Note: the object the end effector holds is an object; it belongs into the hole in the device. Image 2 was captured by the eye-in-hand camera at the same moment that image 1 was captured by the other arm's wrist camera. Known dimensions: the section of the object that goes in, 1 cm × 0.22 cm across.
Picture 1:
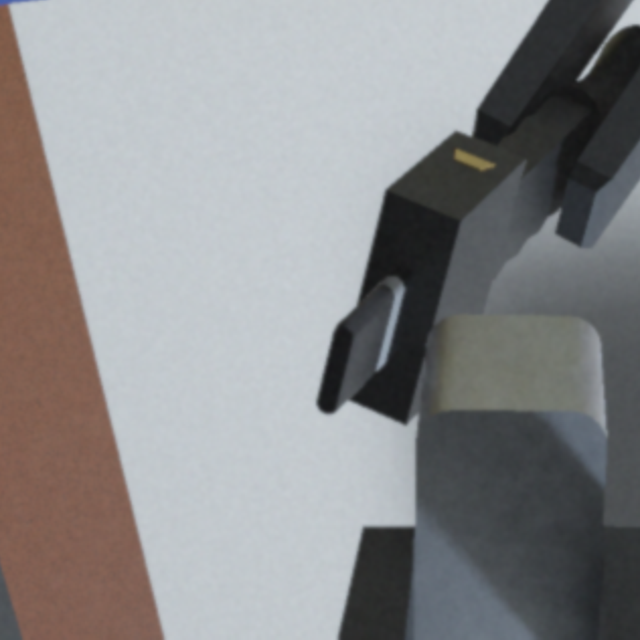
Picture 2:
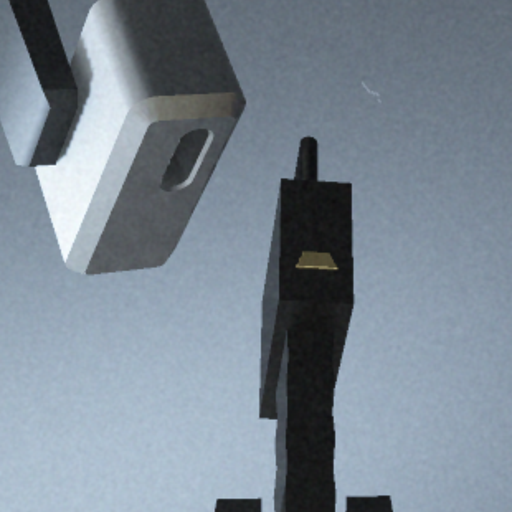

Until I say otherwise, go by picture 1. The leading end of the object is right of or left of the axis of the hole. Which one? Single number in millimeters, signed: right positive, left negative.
-14.5

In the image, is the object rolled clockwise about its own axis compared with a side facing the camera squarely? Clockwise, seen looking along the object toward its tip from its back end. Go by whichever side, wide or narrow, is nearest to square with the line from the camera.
Yes

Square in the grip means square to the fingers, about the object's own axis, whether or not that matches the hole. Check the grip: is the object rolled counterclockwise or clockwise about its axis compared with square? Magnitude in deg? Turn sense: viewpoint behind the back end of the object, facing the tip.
Clockwise, 6°

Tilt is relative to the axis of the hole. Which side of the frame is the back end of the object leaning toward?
Right

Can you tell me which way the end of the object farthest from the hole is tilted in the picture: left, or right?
Right

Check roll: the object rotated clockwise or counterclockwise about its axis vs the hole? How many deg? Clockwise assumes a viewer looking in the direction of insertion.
Counterclockwise, 13°

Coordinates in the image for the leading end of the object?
(334, 370)

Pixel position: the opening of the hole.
(496, 406)

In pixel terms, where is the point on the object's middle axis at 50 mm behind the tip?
(536, 171)

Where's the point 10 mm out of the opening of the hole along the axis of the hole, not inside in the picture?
(498, 352)

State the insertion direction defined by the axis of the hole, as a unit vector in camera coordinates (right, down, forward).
[0.07, 0.33, -0.94]

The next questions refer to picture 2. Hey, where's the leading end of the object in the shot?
(305, 161)

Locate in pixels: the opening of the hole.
(186, 160)

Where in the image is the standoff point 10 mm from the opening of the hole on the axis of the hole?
(211, 228)

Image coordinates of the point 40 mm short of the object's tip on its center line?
(303, 450)

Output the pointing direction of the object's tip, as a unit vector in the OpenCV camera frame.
[-0.06, -0.73, 0.69]

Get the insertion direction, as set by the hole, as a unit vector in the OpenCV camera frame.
[-0.39, -0.76, 0.52]

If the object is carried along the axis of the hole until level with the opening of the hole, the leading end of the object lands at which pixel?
(297, 143)

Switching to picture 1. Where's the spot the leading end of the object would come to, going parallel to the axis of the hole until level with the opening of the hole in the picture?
(331, 386)
